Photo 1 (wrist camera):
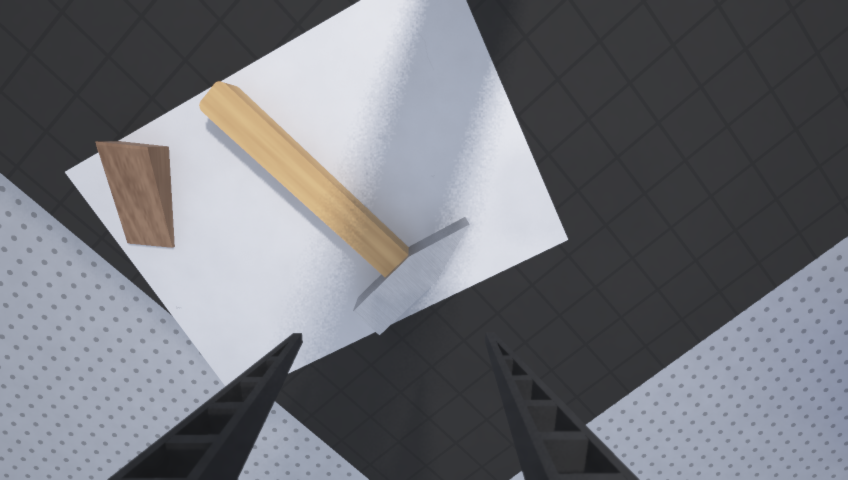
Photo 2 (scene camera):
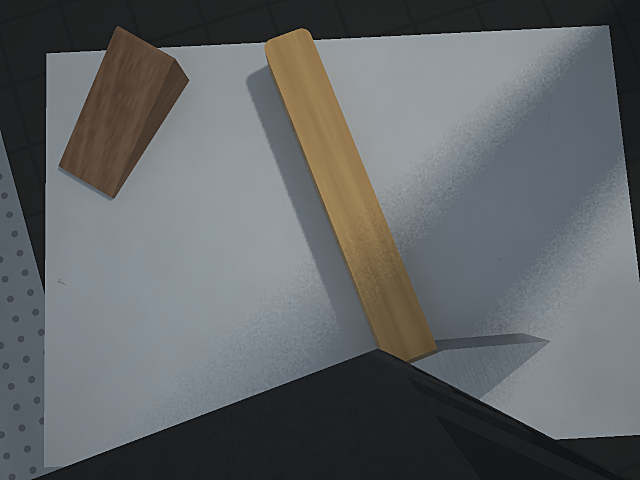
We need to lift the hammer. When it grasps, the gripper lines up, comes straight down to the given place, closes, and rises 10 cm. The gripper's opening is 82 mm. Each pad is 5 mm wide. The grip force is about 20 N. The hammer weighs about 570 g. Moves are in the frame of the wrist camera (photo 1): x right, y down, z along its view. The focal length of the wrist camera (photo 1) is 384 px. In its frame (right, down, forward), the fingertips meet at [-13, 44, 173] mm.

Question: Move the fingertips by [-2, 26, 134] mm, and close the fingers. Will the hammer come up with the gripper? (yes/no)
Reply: no
